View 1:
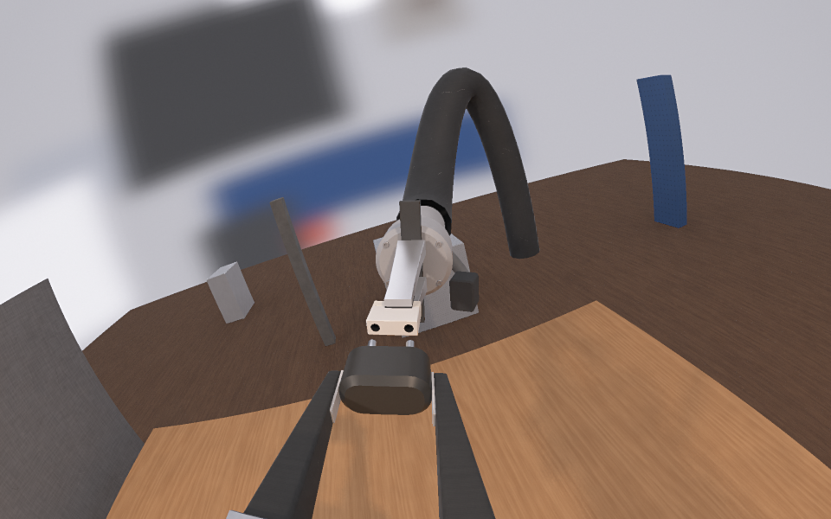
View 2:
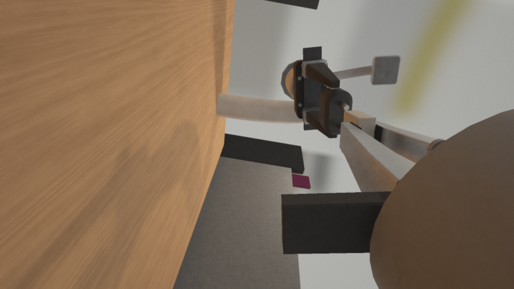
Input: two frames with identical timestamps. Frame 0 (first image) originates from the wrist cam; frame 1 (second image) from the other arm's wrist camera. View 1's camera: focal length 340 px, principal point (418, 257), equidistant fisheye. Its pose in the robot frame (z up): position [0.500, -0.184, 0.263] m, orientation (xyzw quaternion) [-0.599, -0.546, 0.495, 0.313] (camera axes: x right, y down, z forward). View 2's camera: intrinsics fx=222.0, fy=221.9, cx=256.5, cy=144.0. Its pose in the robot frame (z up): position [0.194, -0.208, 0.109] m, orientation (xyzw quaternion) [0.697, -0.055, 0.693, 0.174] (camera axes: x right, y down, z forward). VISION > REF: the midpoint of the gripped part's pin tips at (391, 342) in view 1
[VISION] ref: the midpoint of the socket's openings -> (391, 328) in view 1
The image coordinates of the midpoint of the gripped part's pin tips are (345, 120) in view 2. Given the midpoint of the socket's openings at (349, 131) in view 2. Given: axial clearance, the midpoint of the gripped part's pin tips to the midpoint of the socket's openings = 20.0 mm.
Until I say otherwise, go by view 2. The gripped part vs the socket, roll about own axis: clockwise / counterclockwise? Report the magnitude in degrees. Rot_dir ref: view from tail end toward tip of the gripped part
2° clockwise
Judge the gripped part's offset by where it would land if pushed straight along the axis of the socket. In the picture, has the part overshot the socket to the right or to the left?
It has overshot to the right.
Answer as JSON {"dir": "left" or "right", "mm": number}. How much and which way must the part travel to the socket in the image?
{"dir": "left", "mm": 4}
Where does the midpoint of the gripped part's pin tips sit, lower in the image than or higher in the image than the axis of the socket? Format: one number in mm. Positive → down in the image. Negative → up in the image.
-3
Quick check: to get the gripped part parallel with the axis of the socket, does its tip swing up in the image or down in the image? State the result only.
up
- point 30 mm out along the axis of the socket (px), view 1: (382, 360)
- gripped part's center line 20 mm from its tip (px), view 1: (388, 367)
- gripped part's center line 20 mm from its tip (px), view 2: (337, 113)
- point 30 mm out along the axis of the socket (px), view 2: (336, 121)
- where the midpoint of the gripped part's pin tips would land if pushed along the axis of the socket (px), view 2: (356, 126)
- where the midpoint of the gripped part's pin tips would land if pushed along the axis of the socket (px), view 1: (397, 322)
